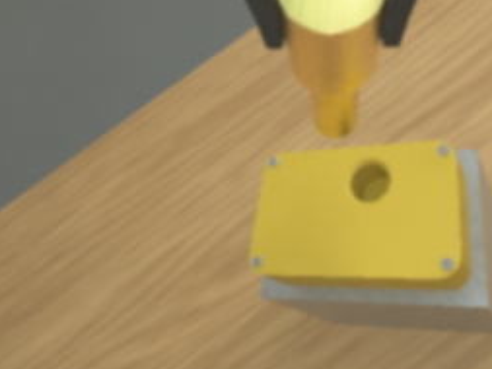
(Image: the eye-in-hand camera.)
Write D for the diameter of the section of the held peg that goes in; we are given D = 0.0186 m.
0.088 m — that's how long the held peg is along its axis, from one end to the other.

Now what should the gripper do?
Swing the held peg's back end 21 degrees to the left and 6 degrees toward the top of the picture, pivoting on its tip. Move the held peg 13.0 mm toward the bottom of the picture. Then push it straight in.
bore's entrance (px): (367, 181)
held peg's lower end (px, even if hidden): (335, 118)
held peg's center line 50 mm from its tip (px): (333, 59)
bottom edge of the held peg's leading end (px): (335, 136)
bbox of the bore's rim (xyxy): [348, 162, 387, 200]
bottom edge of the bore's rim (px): (368, 200)
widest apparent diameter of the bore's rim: 41 px
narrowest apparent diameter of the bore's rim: 36 px
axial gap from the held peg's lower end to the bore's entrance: 39.3 mm
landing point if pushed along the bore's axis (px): (365, 155)
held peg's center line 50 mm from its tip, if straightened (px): (281, 52)
